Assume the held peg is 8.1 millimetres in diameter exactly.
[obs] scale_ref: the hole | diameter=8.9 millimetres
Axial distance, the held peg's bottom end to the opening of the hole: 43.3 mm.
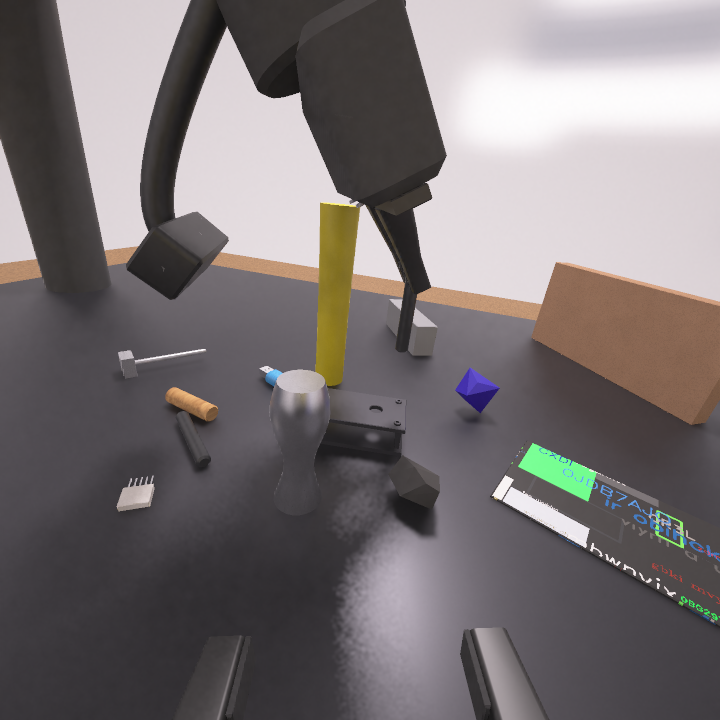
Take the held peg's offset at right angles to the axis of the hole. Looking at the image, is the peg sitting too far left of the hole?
No
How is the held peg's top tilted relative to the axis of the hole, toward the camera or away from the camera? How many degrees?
away, 2°
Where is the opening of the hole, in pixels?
(376,408)
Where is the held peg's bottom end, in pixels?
(401,350)
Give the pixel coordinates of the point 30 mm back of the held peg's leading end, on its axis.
(408,304)
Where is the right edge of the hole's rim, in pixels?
(382,410)
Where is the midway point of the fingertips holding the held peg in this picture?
(416,284)
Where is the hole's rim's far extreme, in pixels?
(376,405)
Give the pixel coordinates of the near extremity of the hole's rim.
(375,412)
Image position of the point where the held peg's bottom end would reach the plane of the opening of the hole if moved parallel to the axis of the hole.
(391,409)
